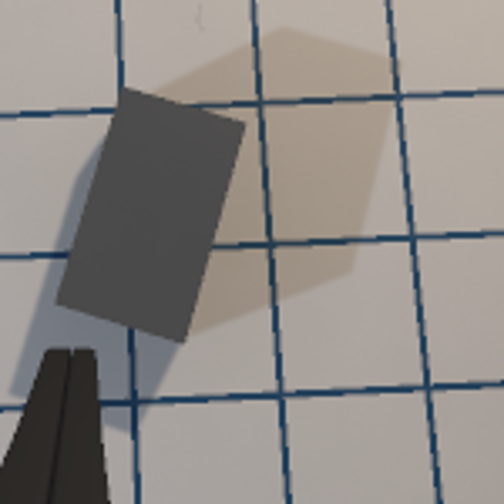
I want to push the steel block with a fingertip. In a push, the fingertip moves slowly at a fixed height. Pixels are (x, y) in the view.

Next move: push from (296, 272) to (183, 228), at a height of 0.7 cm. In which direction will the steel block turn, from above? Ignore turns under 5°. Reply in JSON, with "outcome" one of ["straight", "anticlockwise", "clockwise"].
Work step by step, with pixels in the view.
In the view, it goes mostly left.
The center of mass is at (152, 215).
The push's line passes through the center of mass.
Pushing left, through the center of mass, slides it with almost no turn.
Answer: {"outcome": "straight"}
